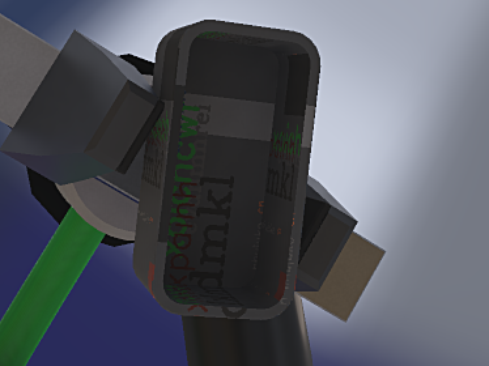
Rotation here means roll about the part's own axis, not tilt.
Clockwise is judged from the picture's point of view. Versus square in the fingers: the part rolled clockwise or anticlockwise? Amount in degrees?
25° anticlockwise
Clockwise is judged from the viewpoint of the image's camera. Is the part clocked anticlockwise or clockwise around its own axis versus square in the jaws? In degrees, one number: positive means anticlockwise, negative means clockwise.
25
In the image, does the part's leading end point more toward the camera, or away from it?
toward
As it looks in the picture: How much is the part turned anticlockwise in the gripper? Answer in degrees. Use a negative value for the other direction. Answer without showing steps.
25
